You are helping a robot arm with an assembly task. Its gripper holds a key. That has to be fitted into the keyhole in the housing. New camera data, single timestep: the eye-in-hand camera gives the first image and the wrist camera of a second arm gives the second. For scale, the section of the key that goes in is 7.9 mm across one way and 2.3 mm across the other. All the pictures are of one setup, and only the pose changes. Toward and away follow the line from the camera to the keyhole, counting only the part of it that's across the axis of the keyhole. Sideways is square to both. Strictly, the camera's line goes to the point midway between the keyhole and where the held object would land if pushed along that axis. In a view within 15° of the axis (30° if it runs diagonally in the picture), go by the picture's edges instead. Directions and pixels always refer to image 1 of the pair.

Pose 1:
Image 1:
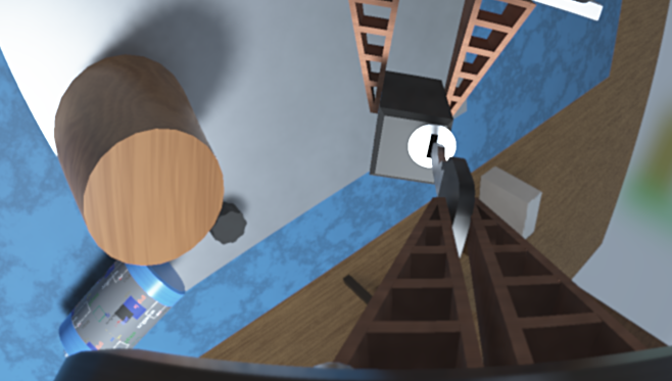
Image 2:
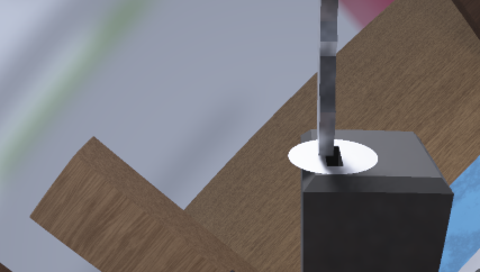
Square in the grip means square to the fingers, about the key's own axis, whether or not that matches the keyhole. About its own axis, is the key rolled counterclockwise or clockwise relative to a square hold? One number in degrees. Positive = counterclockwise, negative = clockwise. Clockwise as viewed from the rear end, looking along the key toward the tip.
-10
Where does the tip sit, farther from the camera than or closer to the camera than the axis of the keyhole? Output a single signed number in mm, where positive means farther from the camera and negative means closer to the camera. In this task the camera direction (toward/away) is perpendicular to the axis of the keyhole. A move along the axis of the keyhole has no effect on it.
0.4
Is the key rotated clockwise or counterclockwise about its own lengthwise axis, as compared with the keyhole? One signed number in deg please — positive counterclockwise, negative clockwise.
0

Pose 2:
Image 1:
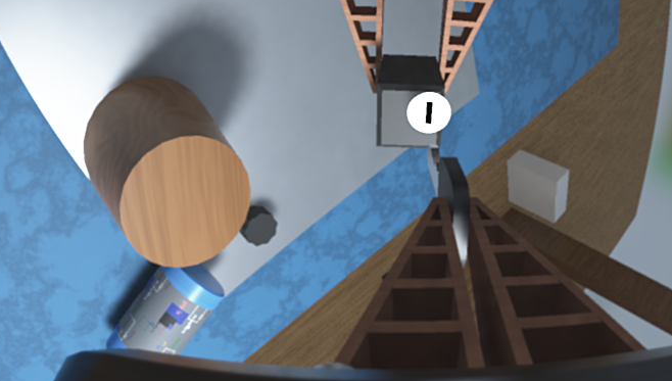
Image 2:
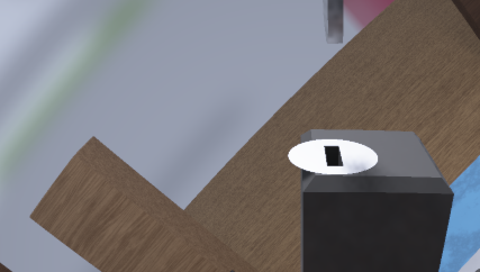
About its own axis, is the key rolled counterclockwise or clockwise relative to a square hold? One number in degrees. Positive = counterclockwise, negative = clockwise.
0
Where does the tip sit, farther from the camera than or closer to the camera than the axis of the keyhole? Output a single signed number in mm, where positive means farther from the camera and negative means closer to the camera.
5.0
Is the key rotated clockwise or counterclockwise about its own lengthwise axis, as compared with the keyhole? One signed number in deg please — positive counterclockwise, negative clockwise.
2

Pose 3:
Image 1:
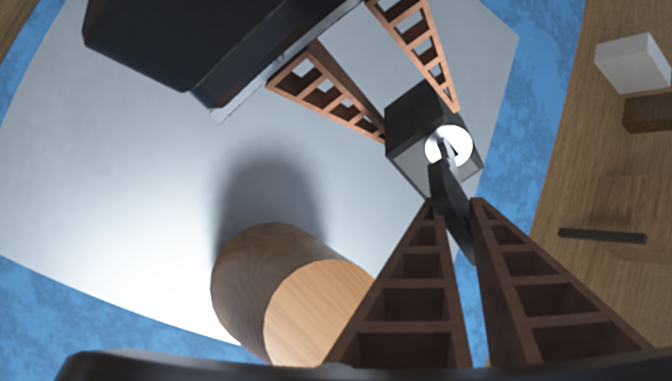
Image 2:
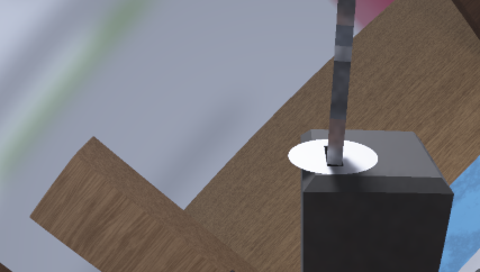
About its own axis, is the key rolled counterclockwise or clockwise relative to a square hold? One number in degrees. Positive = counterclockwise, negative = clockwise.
31
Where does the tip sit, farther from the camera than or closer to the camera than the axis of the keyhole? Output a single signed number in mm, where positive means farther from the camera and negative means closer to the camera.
-2.6
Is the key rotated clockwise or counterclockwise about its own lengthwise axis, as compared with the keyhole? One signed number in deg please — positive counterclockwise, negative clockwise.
-7

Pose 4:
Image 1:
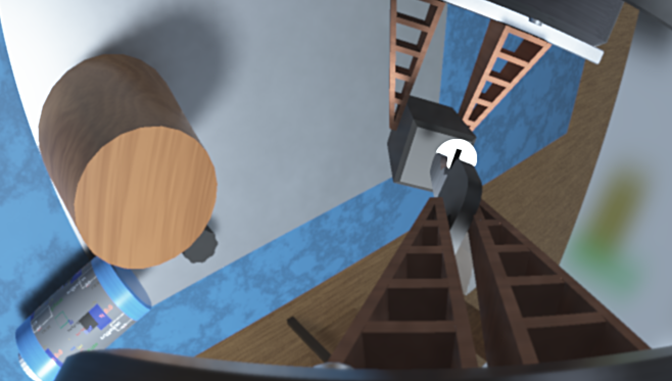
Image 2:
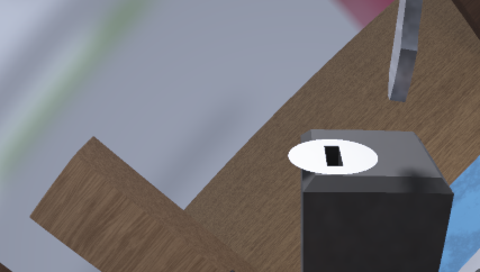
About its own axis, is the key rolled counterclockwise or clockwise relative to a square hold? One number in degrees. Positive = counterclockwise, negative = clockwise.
-21
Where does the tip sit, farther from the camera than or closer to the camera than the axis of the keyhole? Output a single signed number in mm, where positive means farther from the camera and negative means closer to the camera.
-7.6
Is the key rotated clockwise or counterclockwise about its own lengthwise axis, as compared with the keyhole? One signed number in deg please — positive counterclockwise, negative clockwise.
-5
